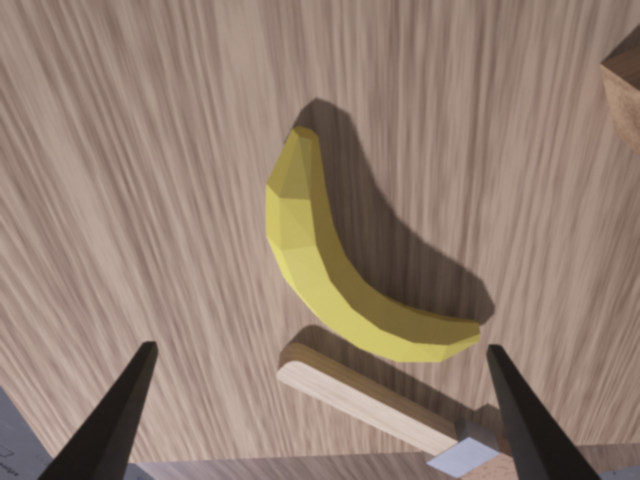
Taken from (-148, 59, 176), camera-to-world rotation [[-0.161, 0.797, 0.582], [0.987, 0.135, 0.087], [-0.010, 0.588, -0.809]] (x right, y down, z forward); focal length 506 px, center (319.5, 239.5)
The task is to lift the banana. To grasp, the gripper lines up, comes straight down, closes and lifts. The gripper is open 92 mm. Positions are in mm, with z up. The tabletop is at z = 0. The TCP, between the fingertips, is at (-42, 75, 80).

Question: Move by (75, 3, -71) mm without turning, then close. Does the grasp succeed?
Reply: No.

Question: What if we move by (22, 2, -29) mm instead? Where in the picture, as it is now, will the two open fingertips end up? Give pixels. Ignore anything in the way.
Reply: (187, 327) and (450, 329)

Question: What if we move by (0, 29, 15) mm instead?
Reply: (254, 403) and (609, 406)
